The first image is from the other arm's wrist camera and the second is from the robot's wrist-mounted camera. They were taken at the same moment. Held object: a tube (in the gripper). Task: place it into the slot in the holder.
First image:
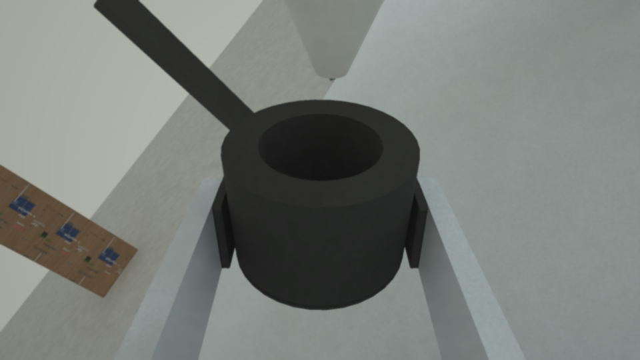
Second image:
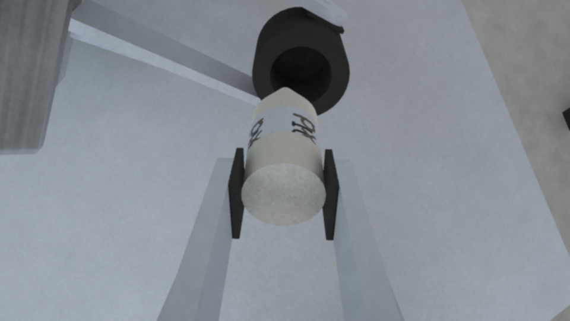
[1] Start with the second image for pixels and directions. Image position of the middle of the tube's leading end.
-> (285, 93)
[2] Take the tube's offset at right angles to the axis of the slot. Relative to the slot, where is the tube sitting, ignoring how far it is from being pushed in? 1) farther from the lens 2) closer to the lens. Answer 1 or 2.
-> 2
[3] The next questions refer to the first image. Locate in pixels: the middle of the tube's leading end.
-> (331, 72)
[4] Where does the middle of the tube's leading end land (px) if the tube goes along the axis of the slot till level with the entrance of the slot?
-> (329, 160)
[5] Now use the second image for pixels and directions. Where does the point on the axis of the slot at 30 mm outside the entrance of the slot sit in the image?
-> (302, 116)
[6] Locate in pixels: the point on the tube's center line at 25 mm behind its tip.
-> (284, 132)
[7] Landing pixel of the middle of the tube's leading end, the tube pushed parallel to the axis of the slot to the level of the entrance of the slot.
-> (285, 73)
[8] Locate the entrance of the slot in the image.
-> (300, 76)
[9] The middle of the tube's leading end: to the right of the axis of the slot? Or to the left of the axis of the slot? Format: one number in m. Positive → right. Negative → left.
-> -0.0059
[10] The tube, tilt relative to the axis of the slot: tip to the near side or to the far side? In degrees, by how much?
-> 0°
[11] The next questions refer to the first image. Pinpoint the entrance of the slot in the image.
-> (320, 143)
